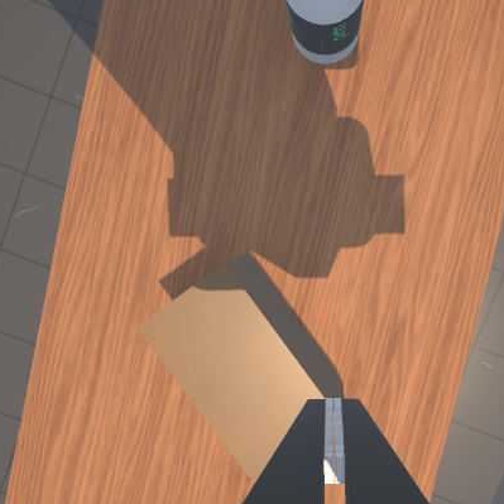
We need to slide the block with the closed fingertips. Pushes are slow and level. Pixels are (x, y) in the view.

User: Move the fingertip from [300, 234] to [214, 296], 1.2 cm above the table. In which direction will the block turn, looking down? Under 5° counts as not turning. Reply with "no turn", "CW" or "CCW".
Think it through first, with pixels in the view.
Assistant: In the view, it goes mostly left.
The center of mass is at [252, 358]. Projected to the push's height, it's at [258, 348].
The push's line passes above the center of mass.
Pushing left, above the center of mass, turns it counterclockwise.
Answer: CCW
